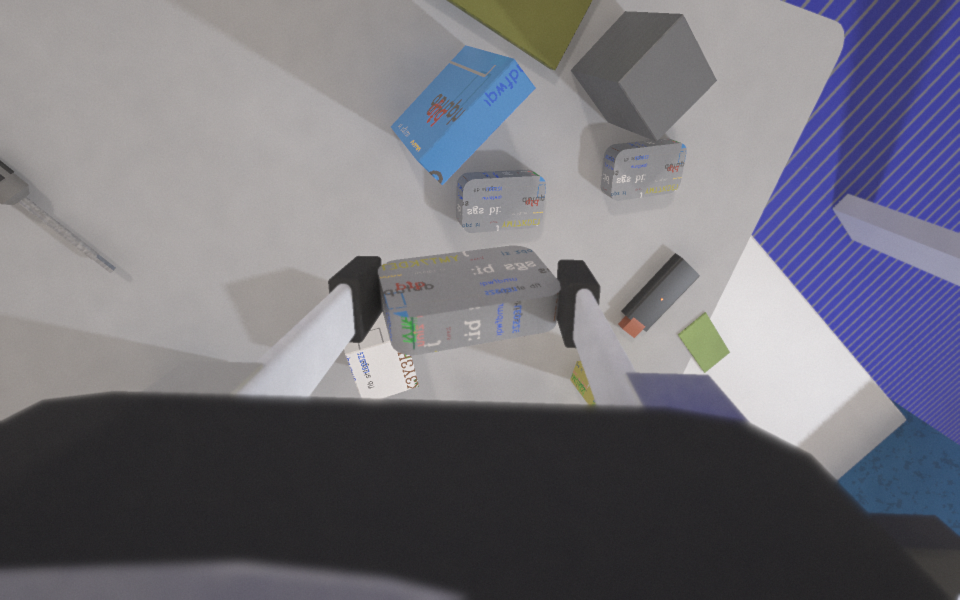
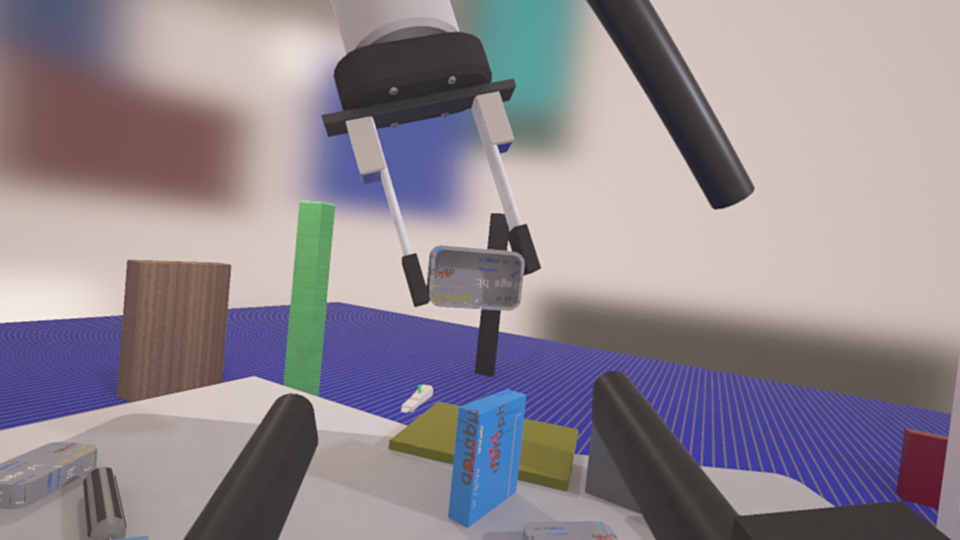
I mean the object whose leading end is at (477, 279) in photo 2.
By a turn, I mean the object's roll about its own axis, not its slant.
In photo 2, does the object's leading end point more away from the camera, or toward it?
Toward
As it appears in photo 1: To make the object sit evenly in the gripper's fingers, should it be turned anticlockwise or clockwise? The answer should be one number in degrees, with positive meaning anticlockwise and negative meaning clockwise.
-20
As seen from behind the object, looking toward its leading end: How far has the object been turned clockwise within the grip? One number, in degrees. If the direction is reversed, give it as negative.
-20
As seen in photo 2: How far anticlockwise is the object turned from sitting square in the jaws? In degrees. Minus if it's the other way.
-20
